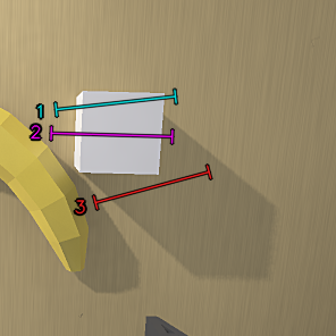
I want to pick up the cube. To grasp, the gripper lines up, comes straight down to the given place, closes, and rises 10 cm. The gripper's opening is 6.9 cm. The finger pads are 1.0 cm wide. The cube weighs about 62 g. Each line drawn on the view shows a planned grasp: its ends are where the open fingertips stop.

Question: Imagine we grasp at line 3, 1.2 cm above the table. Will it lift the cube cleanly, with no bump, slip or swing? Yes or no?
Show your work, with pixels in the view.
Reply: Open fingertips: (95, 202) and (209, 172)
Way in: clear.
Between the pads: nothing. They close 0.7 cm to the side of it.
Answer: No
